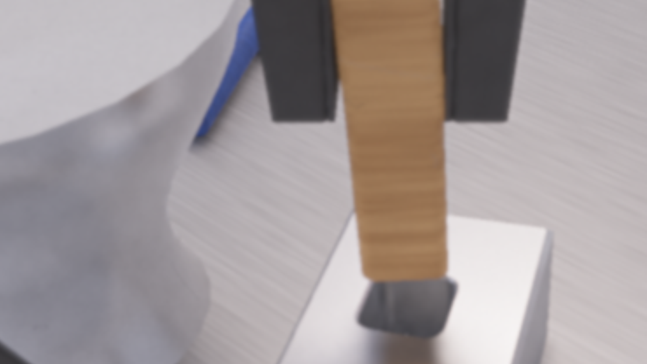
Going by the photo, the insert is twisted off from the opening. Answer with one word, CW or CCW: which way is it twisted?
CCW
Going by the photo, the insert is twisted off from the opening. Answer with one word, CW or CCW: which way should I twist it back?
CW
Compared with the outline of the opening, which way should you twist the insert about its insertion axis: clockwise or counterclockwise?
Twist it clockwise.
